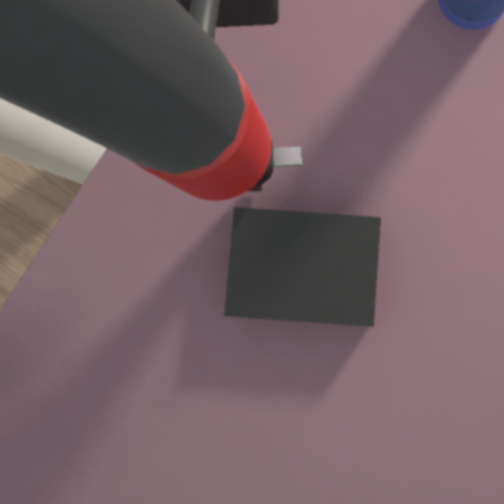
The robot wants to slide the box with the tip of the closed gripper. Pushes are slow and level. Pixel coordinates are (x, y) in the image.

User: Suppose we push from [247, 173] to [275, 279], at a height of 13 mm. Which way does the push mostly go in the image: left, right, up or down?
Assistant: down

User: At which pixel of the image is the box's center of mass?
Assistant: [304, 266]

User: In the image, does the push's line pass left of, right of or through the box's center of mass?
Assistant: Left of it

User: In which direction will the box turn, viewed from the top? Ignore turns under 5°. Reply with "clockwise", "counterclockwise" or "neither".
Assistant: counterclockwise
